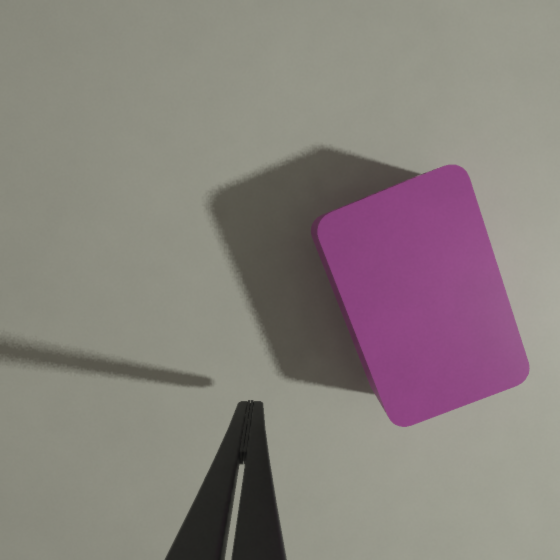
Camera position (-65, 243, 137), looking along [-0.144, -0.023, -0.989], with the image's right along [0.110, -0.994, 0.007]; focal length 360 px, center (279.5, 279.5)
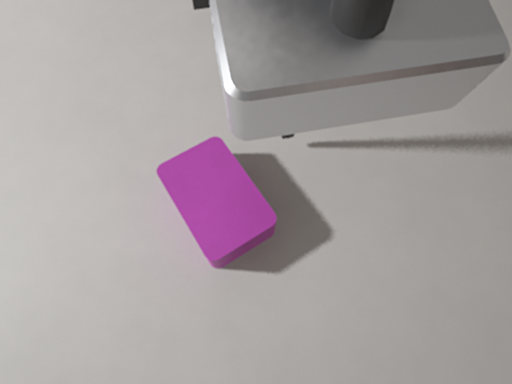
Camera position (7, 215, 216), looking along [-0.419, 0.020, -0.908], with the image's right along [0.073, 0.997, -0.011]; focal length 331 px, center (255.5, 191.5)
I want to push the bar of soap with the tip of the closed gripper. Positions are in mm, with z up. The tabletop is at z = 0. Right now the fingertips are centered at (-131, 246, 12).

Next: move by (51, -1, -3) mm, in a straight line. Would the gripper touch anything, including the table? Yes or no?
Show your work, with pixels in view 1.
Path of the gripper's tip: (250, 405) to (269, 267)
Height above the table: 12 mm to 9 mm
Nothing is in the way.
Answer: No
